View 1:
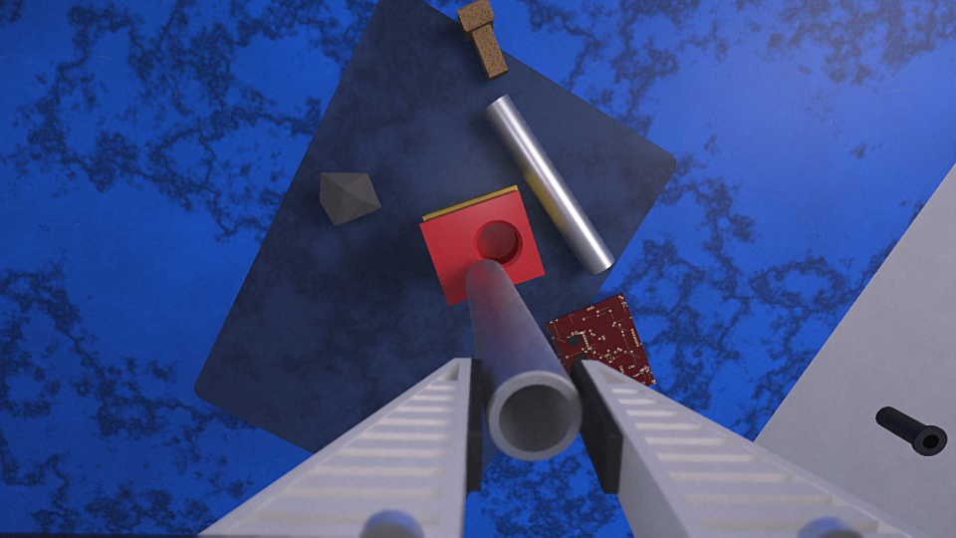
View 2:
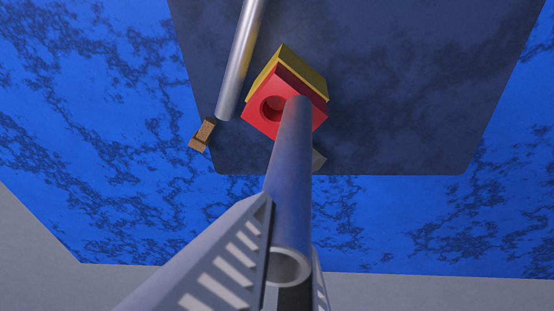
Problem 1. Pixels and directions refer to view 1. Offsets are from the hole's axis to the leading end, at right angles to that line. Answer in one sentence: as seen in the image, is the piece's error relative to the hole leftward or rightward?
Its error is leftward.

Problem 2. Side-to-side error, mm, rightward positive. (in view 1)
-5.5 mm

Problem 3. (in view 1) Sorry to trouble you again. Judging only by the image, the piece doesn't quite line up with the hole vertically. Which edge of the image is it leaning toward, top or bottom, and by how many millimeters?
Bottom, 15.5 mm

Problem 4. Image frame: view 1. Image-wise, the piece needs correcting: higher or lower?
Higher

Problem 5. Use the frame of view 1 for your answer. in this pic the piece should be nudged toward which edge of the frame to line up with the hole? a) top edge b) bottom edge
a

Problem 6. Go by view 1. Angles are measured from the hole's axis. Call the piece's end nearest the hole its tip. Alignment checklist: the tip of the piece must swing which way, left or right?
right
